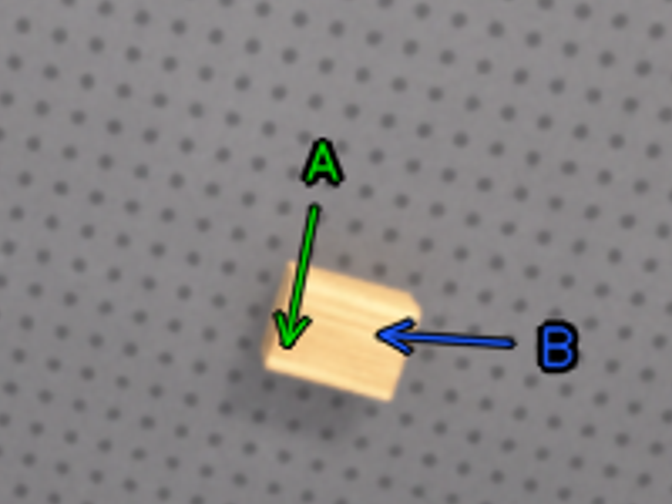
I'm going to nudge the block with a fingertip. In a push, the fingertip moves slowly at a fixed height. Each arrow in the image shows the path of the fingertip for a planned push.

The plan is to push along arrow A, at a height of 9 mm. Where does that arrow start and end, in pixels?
From (314, 208) to (287, 343)

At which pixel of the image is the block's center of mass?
(338, 330)

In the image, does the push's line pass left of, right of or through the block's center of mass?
Left of it

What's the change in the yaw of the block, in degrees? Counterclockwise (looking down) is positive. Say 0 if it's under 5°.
52
